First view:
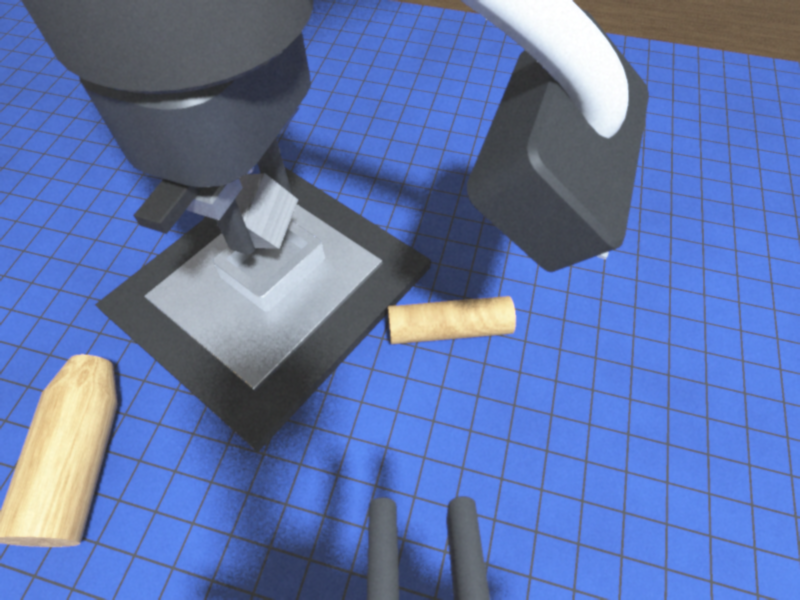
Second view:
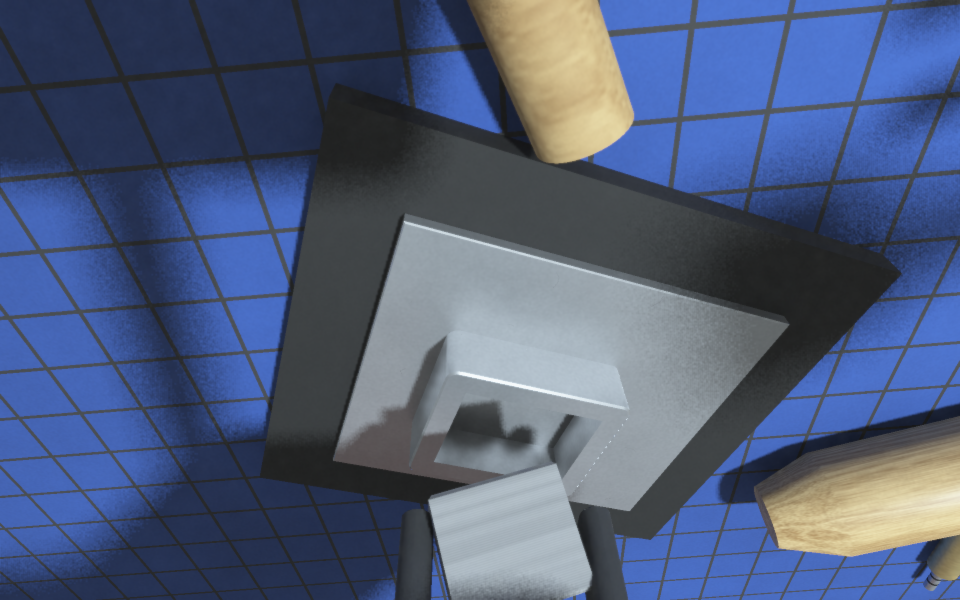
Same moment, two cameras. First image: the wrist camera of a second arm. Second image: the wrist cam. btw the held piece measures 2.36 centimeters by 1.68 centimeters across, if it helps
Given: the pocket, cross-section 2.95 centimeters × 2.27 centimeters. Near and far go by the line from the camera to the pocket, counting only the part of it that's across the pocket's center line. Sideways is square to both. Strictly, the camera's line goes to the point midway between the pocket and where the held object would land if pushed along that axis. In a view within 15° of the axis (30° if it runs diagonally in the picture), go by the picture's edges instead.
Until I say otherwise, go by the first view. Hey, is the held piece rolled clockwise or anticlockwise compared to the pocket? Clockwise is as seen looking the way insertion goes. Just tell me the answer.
anticlockwise
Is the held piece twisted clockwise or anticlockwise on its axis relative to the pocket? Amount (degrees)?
anticlockwise, 17.8°
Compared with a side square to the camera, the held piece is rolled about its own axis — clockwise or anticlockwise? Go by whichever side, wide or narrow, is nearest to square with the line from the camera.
anticlockwise
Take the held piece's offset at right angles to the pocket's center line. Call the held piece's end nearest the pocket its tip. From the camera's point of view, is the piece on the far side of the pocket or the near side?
The far side
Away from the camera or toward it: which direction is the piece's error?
Away from the camera.
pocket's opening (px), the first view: (267, 250)
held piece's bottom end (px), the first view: (276, 224)
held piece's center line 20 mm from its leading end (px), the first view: (242, 200)
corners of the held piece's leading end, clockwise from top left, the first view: (273, 202), (297, 201), (279, 248), (255, 247)
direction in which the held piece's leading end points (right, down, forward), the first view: [0.51, 0.38, 0.77]
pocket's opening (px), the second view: (516, 442)
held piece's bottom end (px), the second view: (487, 483)
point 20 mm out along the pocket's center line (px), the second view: (524, 530)
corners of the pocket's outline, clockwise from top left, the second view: (465, 392), (602, 421), (558, 484), (433, 461)
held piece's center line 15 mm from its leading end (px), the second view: (511, 568)
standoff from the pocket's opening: 12.7 mm
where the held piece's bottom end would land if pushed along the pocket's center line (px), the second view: (485, 430)
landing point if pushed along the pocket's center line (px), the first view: (282, 242)
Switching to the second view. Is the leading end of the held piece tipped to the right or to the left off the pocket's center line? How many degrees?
left, 12.3°
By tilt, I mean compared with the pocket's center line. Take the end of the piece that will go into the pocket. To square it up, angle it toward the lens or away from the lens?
Away from the lens
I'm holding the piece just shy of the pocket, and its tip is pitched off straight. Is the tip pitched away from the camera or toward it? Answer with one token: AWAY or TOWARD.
TOWARD
